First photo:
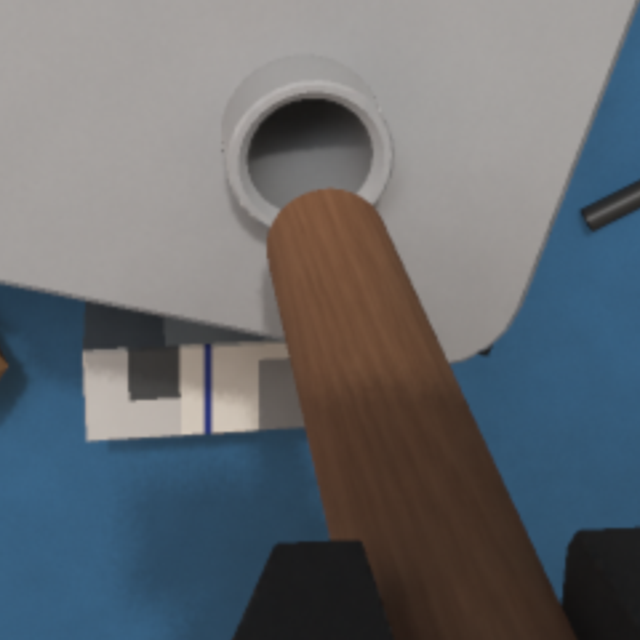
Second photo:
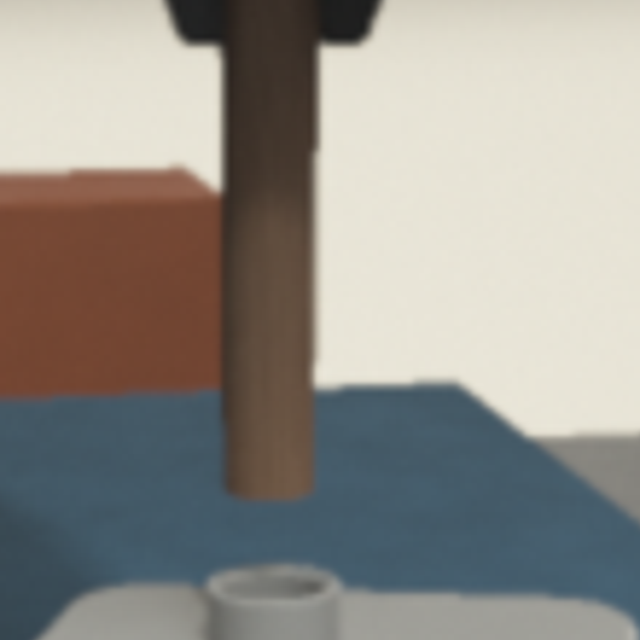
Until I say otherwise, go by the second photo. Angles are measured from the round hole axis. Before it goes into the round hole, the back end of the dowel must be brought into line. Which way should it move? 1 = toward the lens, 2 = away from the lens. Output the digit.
2
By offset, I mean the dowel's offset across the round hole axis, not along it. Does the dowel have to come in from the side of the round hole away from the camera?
Yes
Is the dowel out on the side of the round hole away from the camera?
Yes
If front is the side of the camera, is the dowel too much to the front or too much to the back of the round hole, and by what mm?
Too much to the back, 4.1 mm.
